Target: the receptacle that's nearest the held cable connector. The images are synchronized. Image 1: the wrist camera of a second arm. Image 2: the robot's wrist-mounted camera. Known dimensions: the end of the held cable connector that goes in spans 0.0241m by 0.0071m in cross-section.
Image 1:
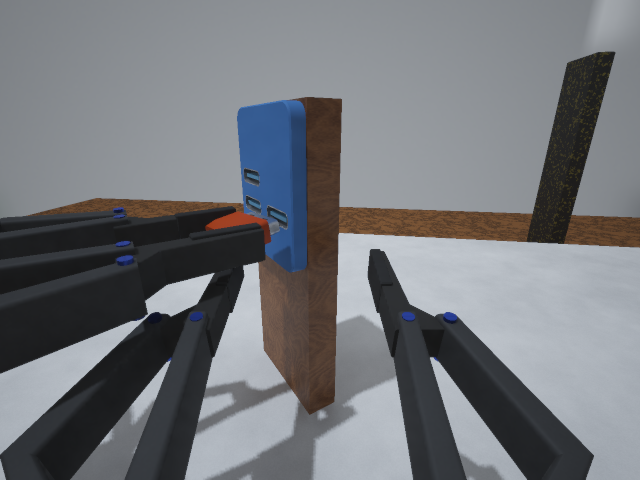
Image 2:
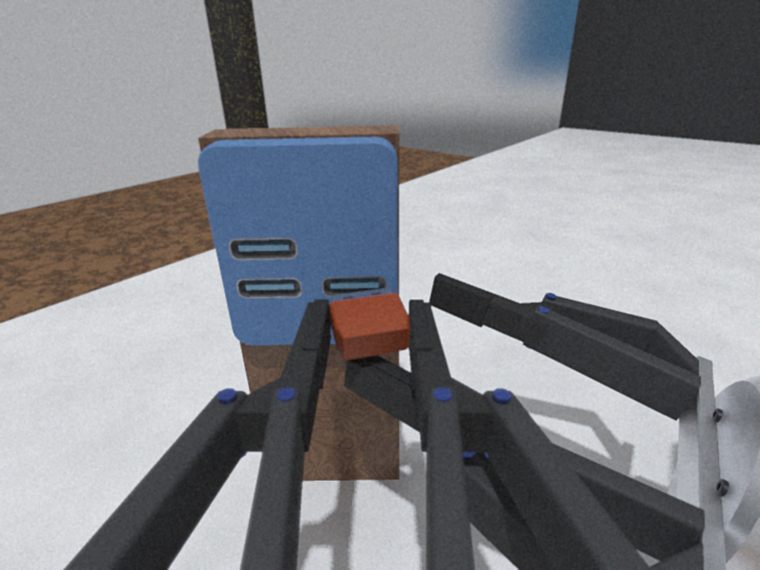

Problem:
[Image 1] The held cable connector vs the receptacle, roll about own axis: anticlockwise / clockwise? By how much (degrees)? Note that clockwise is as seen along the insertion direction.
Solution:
Clockwise, 1°
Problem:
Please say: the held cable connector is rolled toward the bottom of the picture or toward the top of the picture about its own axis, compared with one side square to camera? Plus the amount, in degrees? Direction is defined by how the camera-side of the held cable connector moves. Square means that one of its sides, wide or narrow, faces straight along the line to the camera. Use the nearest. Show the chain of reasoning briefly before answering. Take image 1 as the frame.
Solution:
Across its leading end, its midline runs from [263, 215] to [265, 228]
Square to the camera, that would run from [261, 215] to [267, 228]
So it's rolled about 24° toward the bottom of the picture
=> Down, 24°
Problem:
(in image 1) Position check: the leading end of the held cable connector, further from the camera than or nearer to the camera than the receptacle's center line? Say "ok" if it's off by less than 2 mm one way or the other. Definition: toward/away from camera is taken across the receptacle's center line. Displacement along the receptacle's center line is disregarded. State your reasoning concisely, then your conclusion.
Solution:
Image 1: leading end at [264, 221], receptacle at [276, 216]
Image 2: leading end at [360, 298], receptacle at [354, 286]
Let g be the gap along the axis, d the offset away from image 1's camera, and s the offset downward in image 1
s ≈ 1.5 mm
In image 1 it looks 6.5 mm out along the axis: 0.92 g + 0.4 d = 6.5
In image 2 it looks 2.9 mm across the axis (right is positive): -0.91 d + 0.42 s = 2.9
Solving: g = 8.1 mm, d = -2.5 mm
=> Nearer
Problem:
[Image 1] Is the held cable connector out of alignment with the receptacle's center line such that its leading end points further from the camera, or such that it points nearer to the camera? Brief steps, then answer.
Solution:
Leading end at [264, 221]
10 mm back along its center line: [248, 228]
If it were straight, that would be at [245, 224]
The difference has a component of 1.3 px nearer to the camera
At about 0.65 px/mm, that's 1.3 / 0.65 = 2.0 mm
Its rear end leans asin(2.0 / 10) = 12° that way, so its leading end points further from the camera
=> Further
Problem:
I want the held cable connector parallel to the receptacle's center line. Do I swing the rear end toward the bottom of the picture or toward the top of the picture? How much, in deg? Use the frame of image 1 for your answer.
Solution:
Up, 12°
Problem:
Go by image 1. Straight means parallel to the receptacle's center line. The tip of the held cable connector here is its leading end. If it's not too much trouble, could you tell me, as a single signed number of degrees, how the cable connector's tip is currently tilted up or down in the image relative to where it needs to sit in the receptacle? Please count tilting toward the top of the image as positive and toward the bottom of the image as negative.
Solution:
+12°
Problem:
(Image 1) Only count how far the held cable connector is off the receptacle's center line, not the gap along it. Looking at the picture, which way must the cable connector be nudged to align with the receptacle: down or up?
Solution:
Up
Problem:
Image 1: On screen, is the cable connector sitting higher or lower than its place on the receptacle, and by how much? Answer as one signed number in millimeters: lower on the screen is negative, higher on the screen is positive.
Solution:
-1.5 mm
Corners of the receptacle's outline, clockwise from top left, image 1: [267, 205], [287, 214], [287, 229], [267, 218]
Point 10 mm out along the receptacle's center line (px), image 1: [259, 219]
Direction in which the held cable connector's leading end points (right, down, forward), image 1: [0.69, -0.36, 0.62]
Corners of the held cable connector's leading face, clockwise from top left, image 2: [329, 295], [391, 286], [390, 301], [330, 310]
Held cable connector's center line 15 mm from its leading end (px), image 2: [369, 323]
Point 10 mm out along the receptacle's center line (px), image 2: [353, 299]
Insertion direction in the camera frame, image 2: [0.00, -0.47, 0.88]
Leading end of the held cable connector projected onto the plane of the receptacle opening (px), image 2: [361, 288]
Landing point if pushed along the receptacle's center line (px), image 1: [279, 219]
